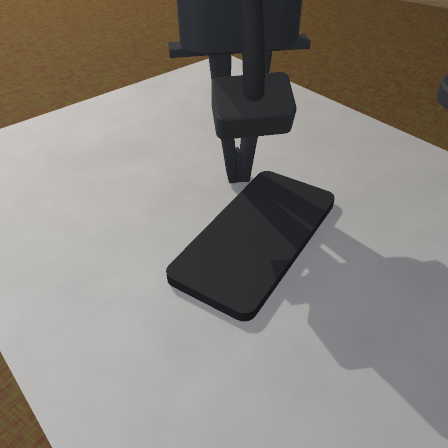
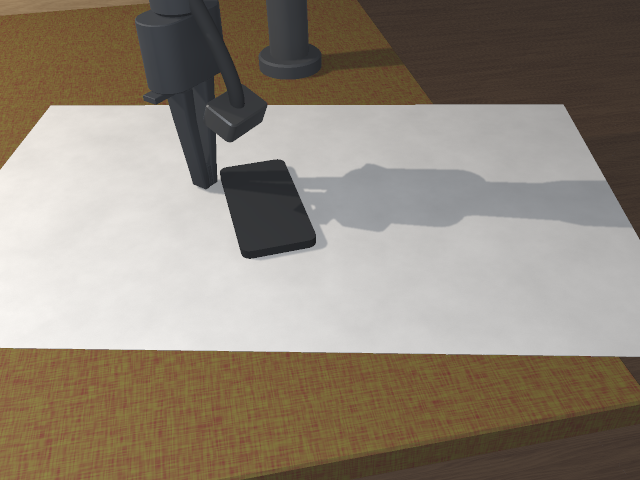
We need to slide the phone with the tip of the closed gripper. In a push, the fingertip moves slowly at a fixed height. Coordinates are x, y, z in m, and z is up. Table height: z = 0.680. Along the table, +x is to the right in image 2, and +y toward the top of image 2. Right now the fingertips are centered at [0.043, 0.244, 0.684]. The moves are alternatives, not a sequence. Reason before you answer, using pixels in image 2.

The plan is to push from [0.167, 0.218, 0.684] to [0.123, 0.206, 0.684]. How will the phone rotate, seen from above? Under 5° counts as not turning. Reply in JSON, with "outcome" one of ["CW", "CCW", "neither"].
Center of mass: [264, 204]
Path: [321, 194] to [278, 202]
The line of the push goes through the center of mass.
That leaves almost no lever to turn it.
Answer: {"outcome": "neither"}

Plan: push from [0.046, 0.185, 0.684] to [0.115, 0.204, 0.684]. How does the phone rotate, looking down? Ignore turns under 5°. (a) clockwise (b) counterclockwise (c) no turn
Center of mass: [264, 204]
Path: [200, 215] to [270, 203]
The line of the push goes through the center of mass.
That leaves almost no lever to turn it.
Answer: c

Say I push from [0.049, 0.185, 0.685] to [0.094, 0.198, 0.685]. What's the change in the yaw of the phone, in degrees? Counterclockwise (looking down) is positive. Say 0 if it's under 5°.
Center of mass: [264, 204]
Path: [203, 215] to [249, 207]
The line of the push goes through the center of mass.
That leaves almost no lever to turn it.
Answer: 0

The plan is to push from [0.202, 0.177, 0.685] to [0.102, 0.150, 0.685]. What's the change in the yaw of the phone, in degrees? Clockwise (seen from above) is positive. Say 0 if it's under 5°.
Center of mass: [264, 204]
Path: [356, 217] to [253, 236]
Looking along the push, its line passes 0.048 m left of the center of mass.
Pushing on the left turns it clockwise.
Answer: 39

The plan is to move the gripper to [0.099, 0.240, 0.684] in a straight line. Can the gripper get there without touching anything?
Path of the gripper's tip: [205, 182] to [257, 184]
Height above the table: 0.004 m to 0.004 m
After 0.004 m, a finger hits the phone at [221, 177].
Answer: No.
